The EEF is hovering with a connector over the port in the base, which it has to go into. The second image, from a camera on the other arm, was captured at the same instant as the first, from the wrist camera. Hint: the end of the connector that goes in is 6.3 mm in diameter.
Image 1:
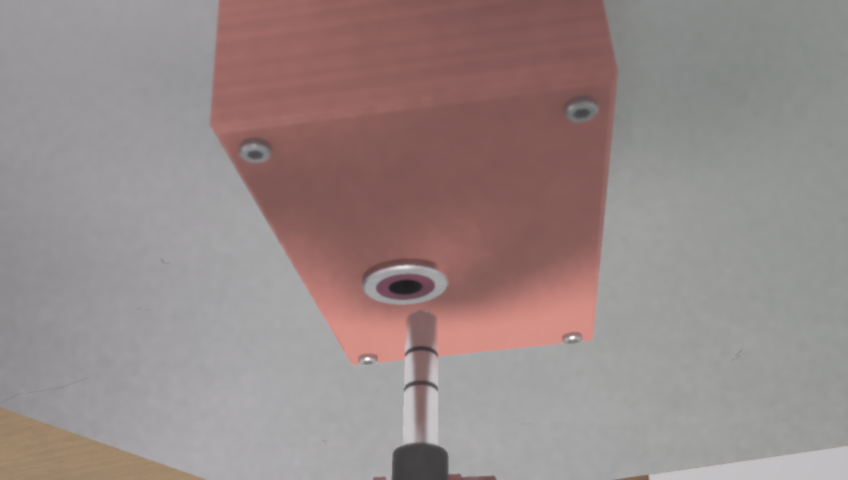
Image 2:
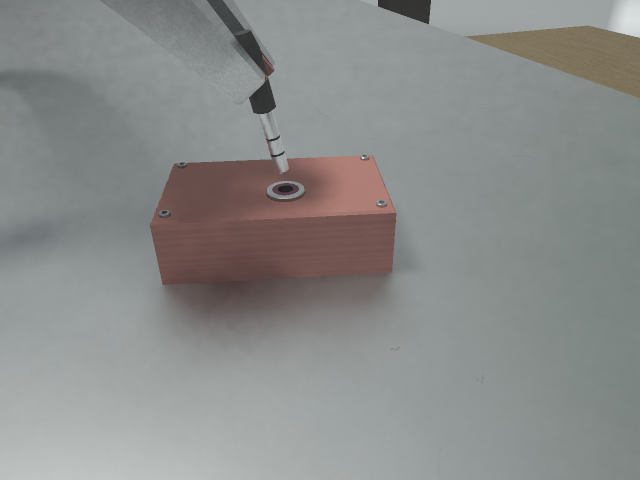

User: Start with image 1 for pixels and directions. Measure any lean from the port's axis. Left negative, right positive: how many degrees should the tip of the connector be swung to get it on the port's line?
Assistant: -4°

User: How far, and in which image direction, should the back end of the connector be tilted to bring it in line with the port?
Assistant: 4° to the right

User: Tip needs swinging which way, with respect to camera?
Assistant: Toward the camera.

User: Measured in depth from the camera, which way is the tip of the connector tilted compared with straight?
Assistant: Away from the camera

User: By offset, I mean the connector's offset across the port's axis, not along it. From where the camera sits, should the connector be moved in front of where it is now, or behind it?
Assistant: behind

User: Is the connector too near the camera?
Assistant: Yes

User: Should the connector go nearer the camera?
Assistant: No

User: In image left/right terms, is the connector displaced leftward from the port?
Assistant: No
